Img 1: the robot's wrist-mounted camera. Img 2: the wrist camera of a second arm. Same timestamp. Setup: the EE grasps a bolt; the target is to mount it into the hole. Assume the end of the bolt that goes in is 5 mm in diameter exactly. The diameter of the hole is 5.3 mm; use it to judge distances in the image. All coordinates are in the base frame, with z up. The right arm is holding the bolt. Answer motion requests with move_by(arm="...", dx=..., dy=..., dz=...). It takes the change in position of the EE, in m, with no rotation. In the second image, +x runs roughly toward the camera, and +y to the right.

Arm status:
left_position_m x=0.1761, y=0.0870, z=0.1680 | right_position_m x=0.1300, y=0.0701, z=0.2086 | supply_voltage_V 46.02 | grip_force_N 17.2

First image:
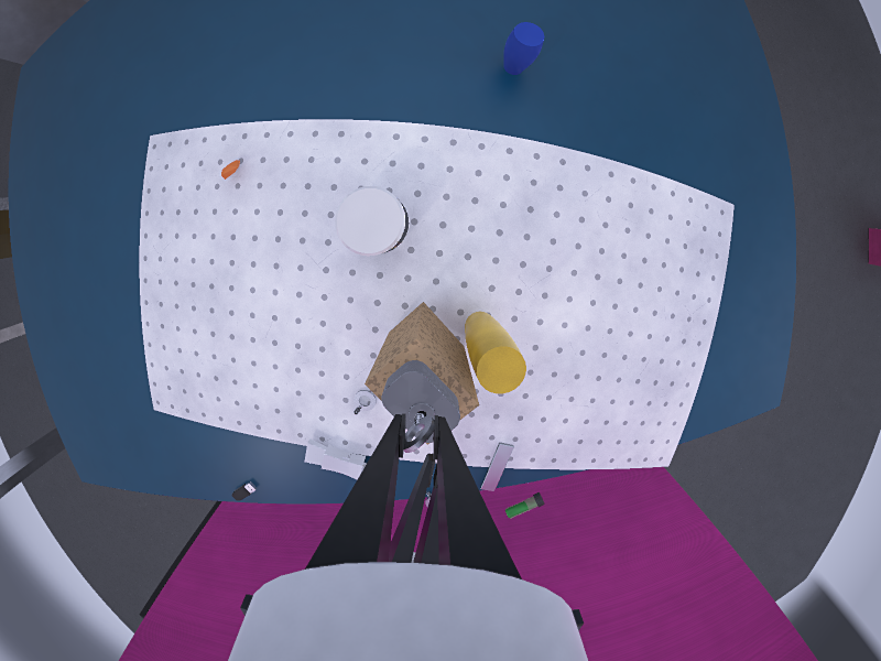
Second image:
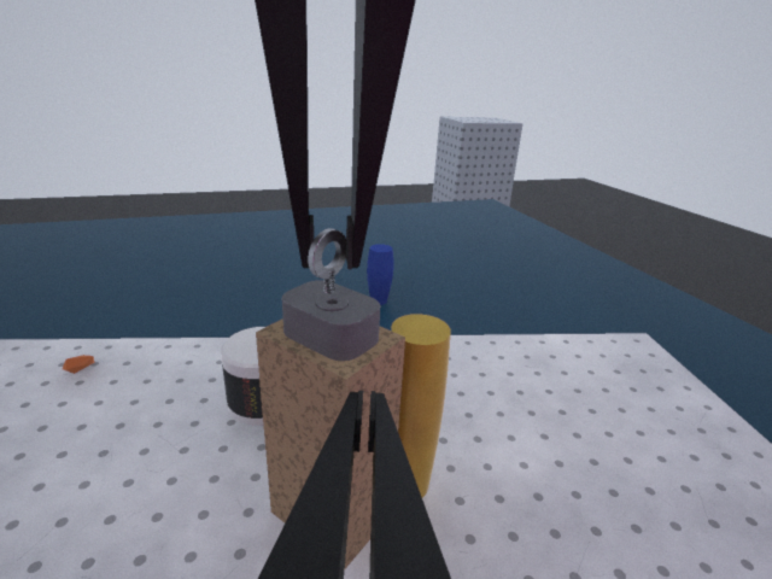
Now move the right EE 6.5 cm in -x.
move_by(arm="right", dx=-0.0650, dy=0.0000, dz=0.0000)
